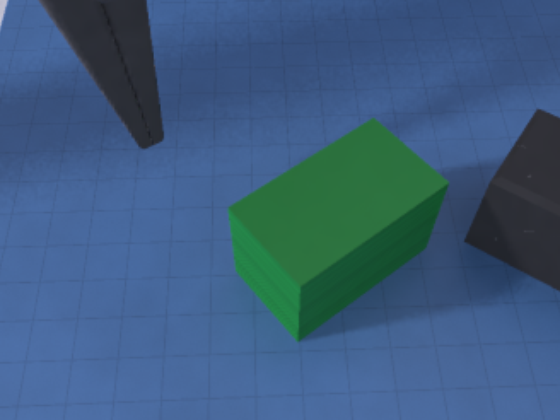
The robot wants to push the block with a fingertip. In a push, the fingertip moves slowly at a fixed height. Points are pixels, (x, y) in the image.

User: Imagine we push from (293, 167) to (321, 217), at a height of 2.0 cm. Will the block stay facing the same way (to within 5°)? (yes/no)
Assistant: yes

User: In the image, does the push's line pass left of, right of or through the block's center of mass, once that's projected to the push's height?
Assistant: Through it

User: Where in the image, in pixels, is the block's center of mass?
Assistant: (335, 229)
